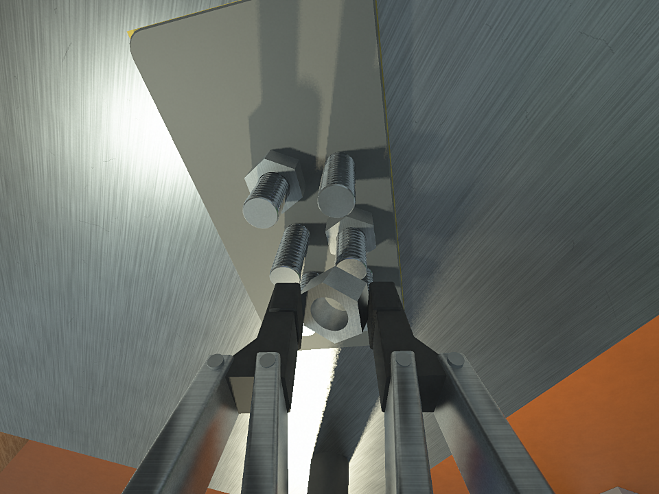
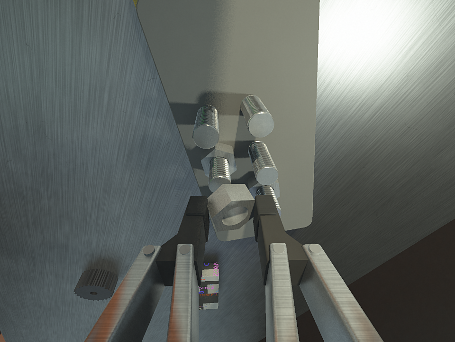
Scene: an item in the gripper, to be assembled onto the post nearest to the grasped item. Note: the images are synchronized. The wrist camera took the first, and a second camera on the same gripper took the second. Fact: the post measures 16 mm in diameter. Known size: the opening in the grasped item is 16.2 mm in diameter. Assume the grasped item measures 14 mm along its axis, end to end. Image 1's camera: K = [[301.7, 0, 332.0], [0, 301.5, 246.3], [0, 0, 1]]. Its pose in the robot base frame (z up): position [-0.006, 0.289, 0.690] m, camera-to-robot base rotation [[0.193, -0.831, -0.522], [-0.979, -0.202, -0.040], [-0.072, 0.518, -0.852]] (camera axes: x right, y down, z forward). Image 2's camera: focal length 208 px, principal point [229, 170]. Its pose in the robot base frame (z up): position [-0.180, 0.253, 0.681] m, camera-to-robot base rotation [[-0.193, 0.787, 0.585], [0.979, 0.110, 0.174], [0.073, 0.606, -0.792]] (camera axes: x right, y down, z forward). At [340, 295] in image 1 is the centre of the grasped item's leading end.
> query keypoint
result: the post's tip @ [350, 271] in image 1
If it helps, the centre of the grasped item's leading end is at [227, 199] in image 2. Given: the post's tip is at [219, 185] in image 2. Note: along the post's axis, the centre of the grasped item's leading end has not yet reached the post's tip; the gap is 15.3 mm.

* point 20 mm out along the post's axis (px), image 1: [350, 301]
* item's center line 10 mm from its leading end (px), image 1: [332, 309]
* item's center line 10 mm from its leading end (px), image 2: [233, 211]
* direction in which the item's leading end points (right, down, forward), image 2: [-0.37, -0.62, 0.69]
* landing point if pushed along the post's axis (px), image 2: [225, 184]
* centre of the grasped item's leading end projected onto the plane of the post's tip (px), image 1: [341, 272]
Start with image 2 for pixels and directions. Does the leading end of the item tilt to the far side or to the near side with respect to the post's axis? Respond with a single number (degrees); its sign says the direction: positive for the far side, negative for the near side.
-9
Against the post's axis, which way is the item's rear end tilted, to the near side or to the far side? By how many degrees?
9° to the far side
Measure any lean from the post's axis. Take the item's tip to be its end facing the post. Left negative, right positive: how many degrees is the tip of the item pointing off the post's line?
-18°
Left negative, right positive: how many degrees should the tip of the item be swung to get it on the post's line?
18°
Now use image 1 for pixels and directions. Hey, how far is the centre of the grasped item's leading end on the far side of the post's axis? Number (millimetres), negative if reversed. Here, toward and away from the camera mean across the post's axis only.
1.2
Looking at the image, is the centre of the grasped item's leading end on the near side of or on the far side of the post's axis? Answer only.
far side
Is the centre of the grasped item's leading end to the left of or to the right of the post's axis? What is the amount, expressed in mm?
4.2 mm left
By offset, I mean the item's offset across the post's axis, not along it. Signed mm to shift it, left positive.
-4.2 mm
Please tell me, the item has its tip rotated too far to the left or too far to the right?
Too far to the right.
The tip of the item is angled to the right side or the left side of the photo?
It is angled to the right side.
